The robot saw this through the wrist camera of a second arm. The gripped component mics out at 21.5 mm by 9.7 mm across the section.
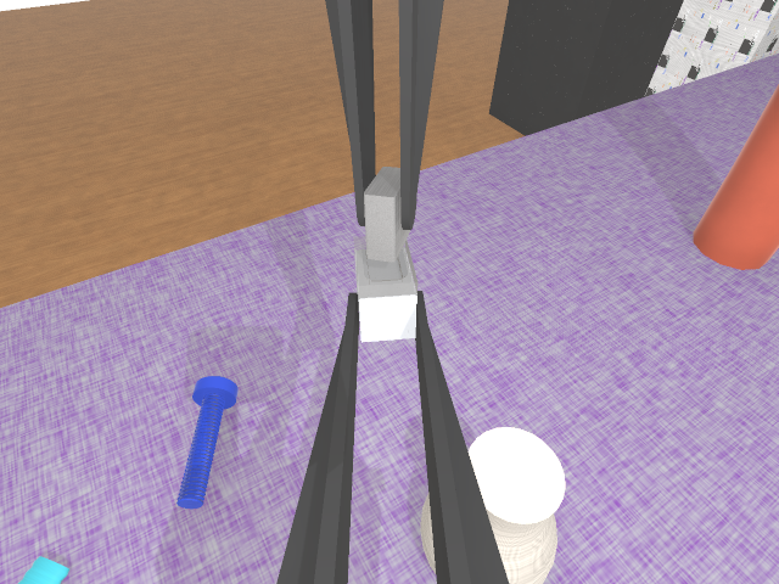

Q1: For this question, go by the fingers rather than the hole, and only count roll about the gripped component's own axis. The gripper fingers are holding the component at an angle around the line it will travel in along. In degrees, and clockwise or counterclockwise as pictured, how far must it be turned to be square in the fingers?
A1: 5.2 degrees, counterclockwise

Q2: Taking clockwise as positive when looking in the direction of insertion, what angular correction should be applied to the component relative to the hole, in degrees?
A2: -21.5°

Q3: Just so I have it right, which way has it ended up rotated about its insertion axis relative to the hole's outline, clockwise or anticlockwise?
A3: Clockwise

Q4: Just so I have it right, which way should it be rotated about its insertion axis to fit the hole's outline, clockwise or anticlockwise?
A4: Anticlockwise

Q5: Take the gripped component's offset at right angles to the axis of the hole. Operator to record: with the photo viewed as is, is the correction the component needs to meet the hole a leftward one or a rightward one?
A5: Leftward

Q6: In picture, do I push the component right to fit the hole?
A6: No

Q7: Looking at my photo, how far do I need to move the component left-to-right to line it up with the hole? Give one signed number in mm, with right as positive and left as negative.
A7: -2.1 mm

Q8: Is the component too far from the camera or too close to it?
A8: Too far from the camera, by 2.3 mm.

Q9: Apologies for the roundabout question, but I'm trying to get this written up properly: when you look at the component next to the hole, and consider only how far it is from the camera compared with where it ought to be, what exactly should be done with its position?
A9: Move it closer to the camera

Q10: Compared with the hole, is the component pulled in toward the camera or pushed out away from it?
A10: Pushed out
